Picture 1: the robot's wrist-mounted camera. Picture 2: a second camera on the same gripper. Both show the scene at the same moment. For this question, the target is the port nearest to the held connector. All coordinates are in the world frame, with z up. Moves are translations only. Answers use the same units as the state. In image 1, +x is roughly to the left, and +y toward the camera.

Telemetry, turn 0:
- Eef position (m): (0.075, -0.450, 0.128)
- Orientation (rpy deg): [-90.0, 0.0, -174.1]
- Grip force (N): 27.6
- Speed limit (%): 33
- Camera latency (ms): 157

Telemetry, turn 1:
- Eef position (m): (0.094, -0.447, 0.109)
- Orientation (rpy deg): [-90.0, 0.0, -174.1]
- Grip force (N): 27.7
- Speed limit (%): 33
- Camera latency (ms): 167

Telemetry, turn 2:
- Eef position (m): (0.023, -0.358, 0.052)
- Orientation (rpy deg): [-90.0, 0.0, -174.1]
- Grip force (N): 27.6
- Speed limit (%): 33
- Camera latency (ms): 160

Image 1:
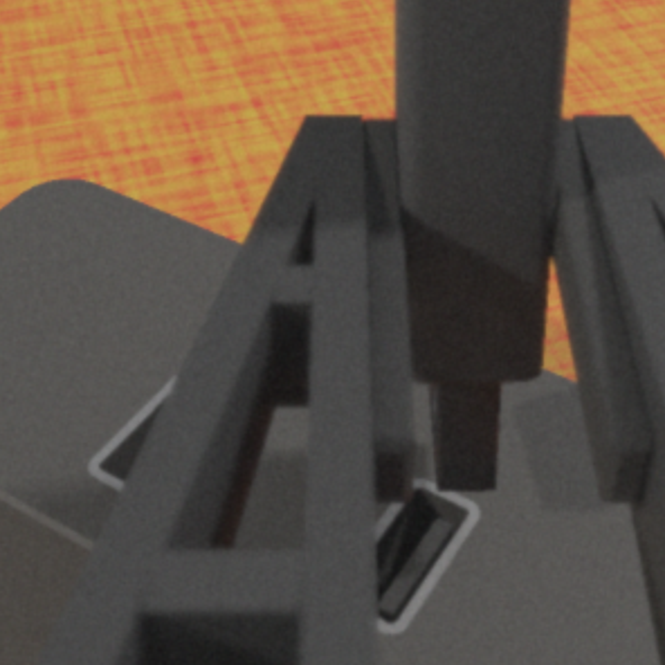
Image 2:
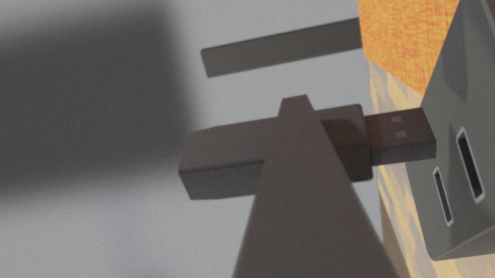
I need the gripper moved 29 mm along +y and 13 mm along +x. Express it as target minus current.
(0.013, 0.029, 0.000)
